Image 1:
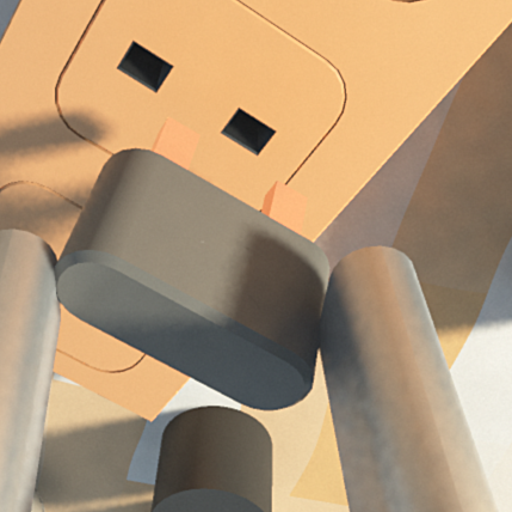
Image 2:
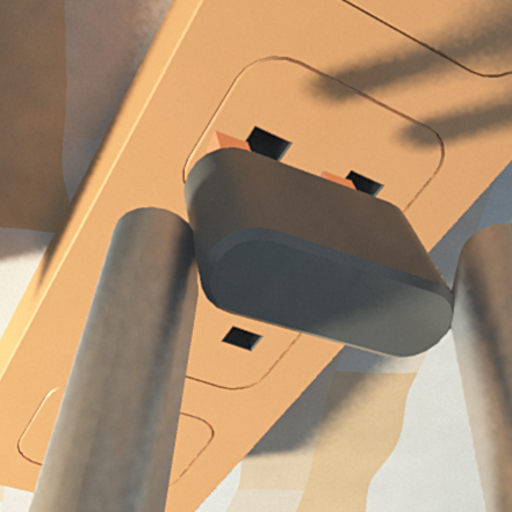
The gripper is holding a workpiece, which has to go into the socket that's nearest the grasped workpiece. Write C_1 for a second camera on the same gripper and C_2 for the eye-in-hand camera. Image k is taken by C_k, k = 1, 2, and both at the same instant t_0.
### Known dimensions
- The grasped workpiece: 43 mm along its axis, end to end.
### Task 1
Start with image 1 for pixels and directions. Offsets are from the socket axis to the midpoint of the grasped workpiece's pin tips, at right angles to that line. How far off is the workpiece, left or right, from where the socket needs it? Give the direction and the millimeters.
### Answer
7.8 mm right
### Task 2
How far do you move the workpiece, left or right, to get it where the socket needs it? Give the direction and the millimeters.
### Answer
7.8 mm left
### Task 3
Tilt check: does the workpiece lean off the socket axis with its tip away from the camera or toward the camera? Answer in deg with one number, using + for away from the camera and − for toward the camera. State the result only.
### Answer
-8
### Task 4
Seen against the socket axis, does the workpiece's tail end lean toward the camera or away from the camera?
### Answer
away
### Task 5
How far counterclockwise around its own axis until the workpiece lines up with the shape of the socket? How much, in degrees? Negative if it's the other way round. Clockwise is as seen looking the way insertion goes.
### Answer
-3
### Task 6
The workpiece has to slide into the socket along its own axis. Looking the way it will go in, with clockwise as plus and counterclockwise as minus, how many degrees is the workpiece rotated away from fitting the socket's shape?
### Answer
-3°
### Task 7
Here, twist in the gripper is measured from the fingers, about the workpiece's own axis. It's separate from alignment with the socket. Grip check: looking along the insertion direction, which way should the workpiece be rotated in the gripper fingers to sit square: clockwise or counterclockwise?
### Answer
Counterclockwise
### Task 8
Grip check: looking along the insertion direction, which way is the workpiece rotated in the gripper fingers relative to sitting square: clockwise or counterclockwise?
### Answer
Clockwise
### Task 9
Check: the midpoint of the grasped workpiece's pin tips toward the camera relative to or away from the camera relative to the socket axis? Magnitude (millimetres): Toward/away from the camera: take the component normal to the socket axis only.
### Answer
away, 6.9 mm
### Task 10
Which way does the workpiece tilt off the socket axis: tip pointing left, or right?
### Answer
right
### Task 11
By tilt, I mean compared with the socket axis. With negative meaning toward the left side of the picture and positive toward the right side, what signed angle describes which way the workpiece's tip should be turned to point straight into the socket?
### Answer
-6°
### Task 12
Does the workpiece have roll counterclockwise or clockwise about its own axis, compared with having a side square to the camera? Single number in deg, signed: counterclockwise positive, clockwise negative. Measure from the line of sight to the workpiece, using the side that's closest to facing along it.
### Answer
-17
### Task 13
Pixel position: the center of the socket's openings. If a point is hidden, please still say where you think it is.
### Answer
[197, 100]
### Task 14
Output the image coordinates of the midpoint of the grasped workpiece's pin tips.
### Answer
[233, 164]
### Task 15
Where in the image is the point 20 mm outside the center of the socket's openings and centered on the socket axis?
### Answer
[188, 152]
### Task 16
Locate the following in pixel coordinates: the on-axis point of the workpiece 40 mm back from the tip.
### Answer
[186, 325]
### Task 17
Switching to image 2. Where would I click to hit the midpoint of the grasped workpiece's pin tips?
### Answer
[280, 164]
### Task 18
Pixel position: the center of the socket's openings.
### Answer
[314, 167]
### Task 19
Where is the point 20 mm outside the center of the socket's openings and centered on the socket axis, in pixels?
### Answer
[325, 232]
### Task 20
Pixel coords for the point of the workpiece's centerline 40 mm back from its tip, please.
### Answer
[332, 290]
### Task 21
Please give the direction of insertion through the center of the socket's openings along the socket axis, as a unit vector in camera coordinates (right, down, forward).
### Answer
[-0.08, -0.69, 0.72]
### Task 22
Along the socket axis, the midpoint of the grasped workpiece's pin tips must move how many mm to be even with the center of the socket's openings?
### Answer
9.0 mm
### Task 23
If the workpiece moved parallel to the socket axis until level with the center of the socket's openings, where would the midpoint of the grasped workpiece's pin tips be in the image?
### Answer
[277, 137]
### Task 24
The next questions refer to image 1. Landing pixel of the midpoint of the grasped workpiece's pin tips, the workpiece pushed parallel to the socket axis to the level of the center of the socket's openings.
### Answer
[235, 140]
